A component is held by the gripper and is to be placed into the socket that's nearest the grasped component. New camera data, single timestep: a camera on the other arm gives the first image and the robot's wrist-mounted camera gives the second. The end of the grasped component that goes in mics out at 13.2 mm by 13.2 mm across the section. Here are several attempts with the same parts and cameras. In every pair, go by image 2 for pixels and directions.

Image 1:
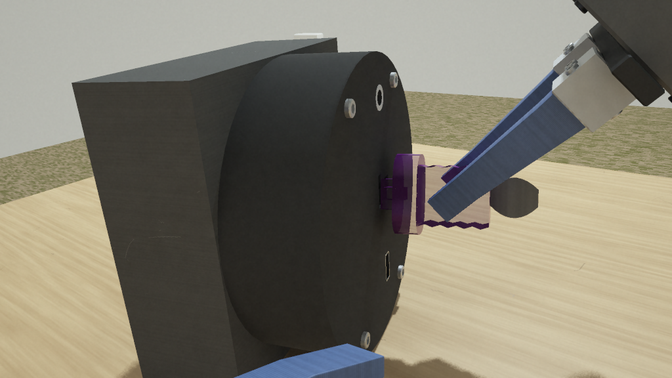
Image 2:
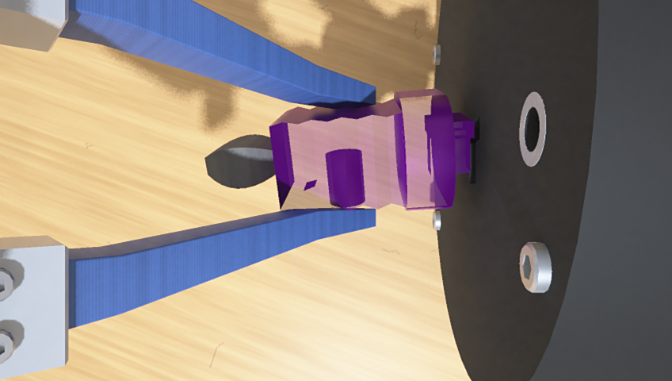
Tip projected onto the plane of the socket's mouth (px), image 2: (470, 143)

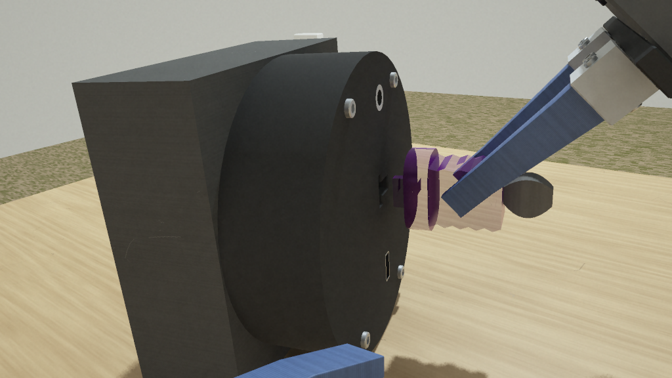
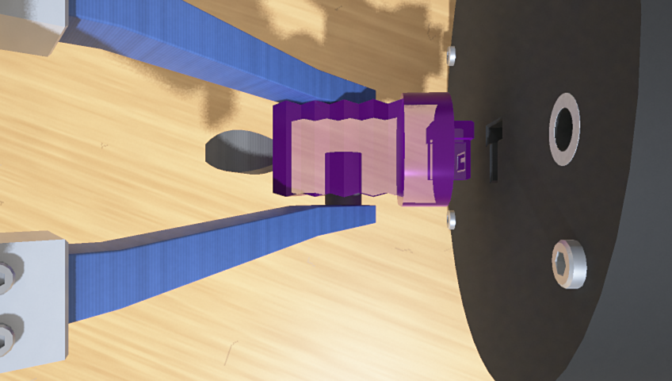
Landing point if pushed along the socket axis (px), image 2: (493, 152)

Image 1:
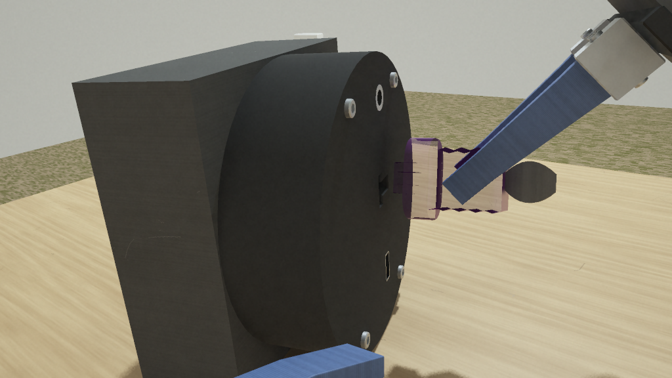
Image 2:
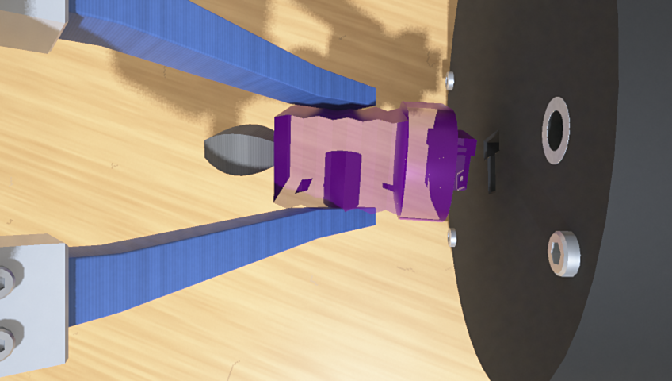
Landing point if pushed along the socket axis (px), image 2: (496, 161)

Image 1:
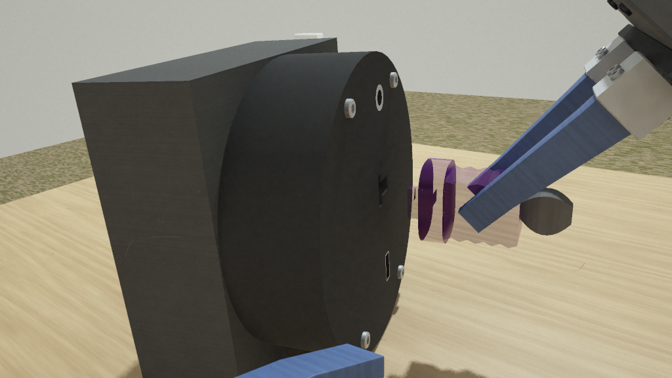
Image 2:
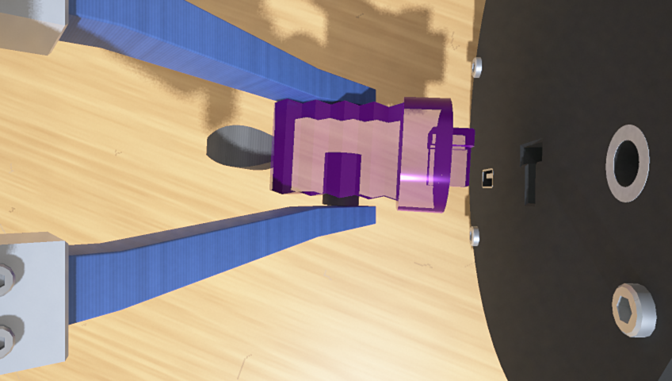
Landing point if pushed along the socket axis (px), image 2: (525, 160)

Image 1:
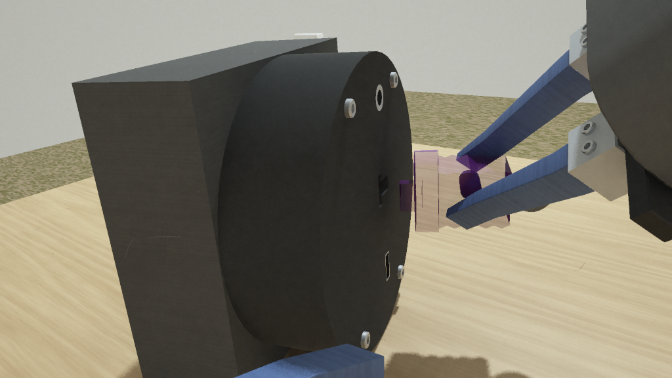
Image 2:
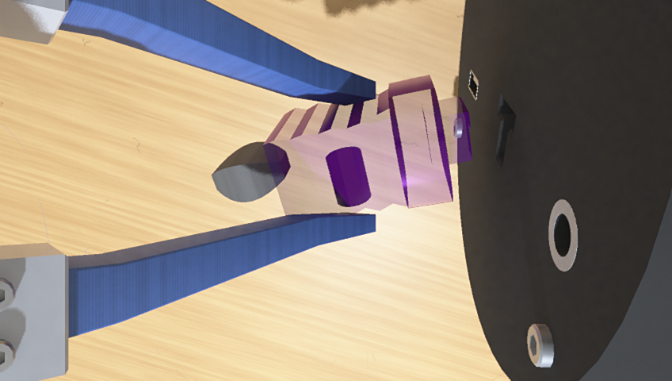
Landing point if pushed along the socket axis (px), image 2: (501, 130)

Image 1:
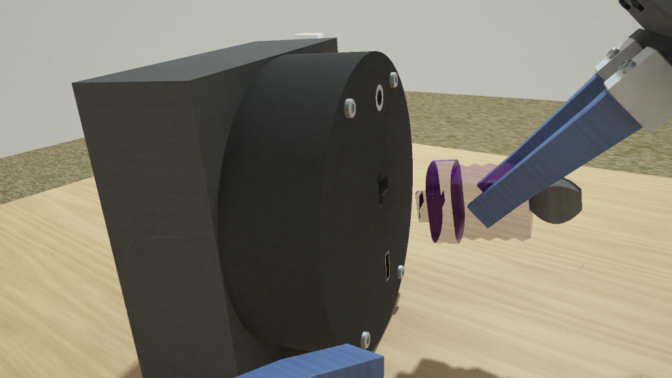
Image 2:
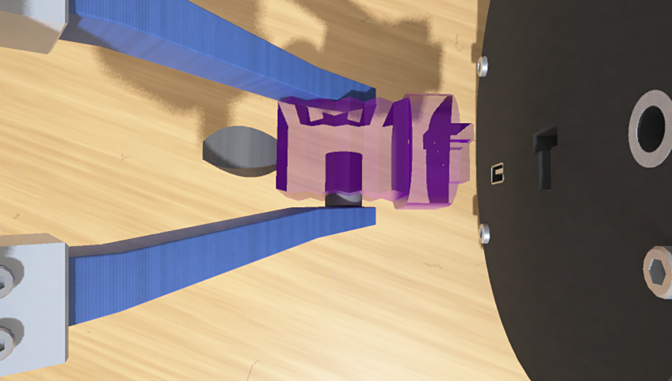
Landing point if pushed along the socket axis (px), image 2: (535, 155)
